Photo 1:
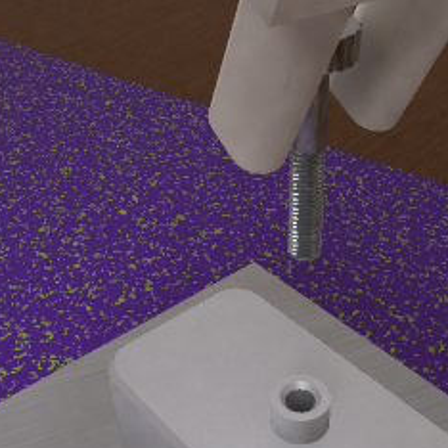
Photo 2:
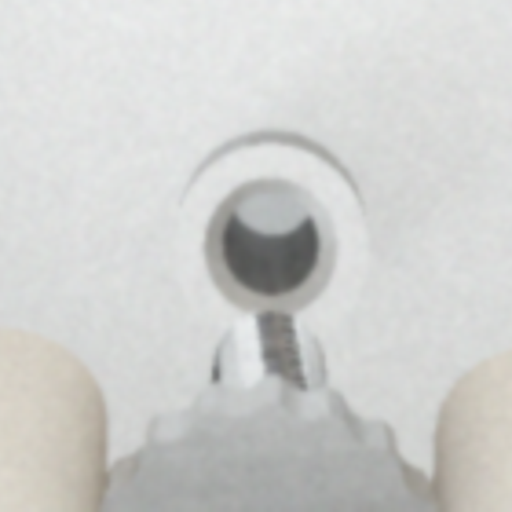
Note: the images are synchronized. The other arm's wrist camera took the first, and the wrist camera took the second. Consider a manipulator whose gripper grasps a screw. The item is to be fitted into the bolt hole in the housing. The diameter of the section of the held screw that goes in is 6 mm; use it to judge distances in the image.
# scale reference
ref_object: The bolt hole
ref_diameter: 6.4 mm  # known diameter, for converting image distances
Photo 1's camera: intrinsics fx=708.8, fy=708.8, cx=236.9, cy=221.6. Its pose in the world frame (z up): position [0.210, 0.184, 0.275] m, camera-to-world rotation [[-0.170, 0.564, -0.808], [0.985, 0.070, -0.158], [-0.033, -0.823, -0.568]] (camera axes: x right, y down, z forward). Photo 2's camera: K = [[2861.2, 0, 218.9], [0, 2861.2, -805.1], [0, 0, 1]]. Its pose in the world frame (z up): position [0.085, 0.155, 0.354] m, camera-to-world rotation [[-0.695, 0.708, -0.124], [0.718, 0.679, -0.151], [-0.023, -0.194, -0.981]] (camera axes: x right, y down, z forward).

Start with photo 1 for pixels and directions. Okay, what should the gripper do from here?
It's lined up and straight, so slide it straight in.
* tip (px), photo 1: (304, 252)
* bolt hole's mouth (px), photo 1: (300, 396)
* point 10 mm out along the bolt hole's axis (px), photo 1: (301, 363)
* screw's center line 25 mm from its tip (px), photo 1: (308, 127)
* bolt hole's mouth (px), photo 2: (270, 247)
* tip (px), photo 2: (269, 367)
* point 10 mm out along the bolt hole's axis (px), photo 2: (269, 274)
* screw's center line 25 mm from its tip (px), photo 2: (268, 491)
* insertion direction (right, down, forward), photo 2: [0.02, 0.19, 0.98]
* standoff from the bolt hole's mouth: 38 mm
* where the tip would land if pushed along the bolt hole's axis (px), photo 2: (272, 246)
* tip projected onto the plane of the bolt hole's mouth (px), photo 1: (300, 396)
